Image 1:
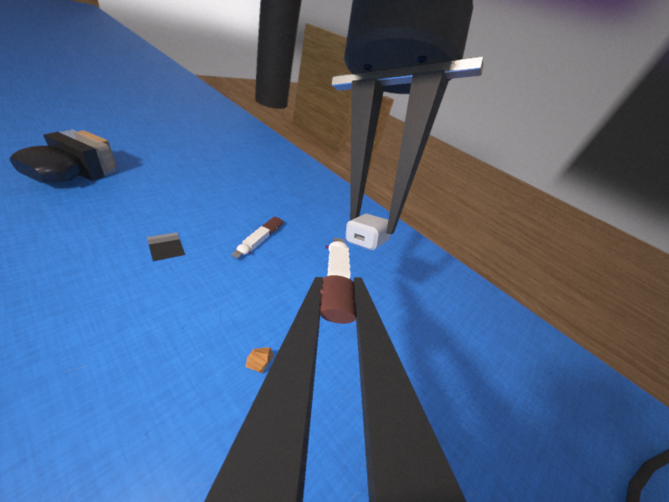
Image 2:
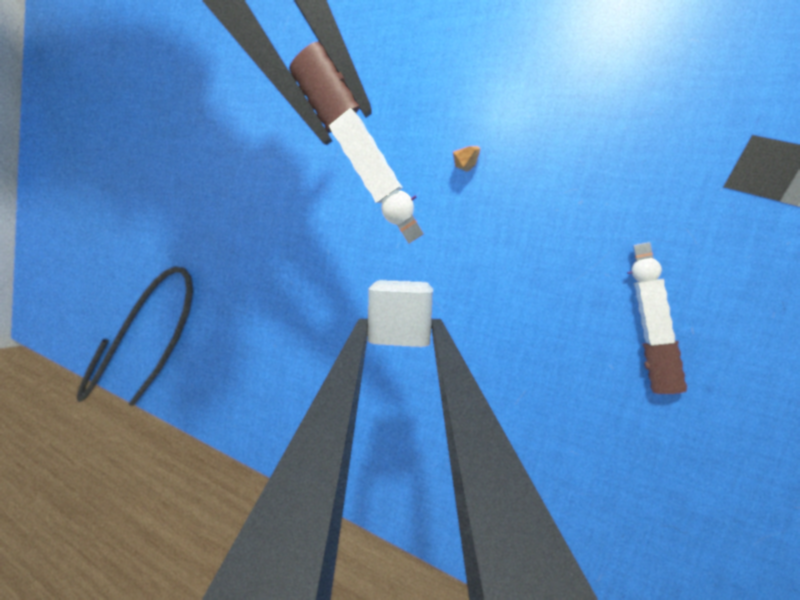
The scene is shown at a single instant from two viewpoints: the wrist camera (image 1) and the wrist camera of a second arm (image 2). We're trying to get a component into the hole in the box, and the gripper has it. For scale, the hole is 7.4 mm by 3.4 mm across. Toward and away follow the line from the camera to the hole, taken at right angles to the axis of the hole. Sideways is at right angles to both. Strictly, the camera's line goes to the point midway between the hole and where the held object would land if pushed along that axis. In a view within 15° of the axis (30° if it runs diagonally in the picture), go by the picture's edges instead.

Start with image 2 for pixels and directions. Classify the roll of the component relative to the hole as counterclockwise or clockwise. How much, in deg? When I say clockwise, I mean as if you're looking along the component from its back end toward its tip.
5° clockwise
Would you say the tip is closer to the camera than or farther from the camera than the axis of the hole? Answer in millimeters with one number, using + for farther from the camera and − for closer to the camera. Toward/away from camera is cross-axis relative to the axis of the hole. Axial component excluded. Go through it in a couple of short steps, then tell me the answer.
Image 2: tip at (416, 239), hole at (402, 283)
Image 1: tip at (338, 240), hole at (359, 237)
Let g be the gap along the axis, d the offset away from image 2's camera, and s the offset to the right in image 2
s ≈ 4.6 mm
In image 2 it looks 15.9 mm out along the axis: 0.99 g + 0.12 d = 15.9
In image 1 it looks -4.8 mm across the axis (down is positive): 0.78 d - 0.63 s = -4.8
Solving: g = 16.4 mm, d = -2.4 mm
Answer: -2.4
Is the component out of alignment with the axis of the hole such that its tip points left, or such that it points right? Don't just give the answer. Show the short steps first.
Tip at (416, 239)
50 mm back along its center line: (339, 113)
If it were straight, that would be at (422, 86)
The difference has a component of 82.9 px left
At about 2.95 px/mm, that's 82.9 / 2.95 = 28.1 mm
Its back end leans asin(28.1 / 50) = 34° that way, so its tip points right
Answer: Right
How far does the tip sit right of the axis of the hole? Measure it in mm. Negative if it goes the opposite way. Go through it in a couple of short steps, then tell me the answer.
Tip at (416, 239), hole at (402, 283)
Gap along the axis ≈ 16.4 mm
Pushed straight in, it lands at (414, 284)
Its miss has a component of 12.4 px right
Scale that way ≈ 2.69 px/mm
Offset = 12.4 / 2.69 = 4.6 mm
Answer: 4.6
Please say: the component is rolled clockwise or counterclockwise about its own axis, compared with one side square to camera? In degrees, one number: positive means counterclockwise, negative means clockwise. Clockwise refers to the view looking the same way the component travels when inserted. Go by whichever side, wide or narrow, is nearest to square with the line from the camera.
-8
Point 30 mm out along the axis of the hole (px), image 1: (331, 253)
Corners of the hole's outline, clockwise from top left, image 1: (354, 233), (364, 236), (363, 241), (353, 238)
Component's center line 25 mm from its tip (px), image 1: (338, 259)
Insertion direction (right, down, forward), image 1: [0.58, -0.33, 0.75]
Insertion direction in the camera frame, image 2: [-0.03, 0.98, 0.17]
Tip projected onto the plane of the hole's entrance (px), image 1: (353, 232)
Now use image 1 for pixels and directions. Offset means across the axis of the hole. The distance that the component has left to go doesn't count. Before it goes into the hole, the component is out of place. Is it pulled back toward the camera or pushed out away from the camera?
Pushed out
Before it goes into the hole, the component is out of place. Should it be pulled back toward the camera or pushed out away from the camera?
Pulled back
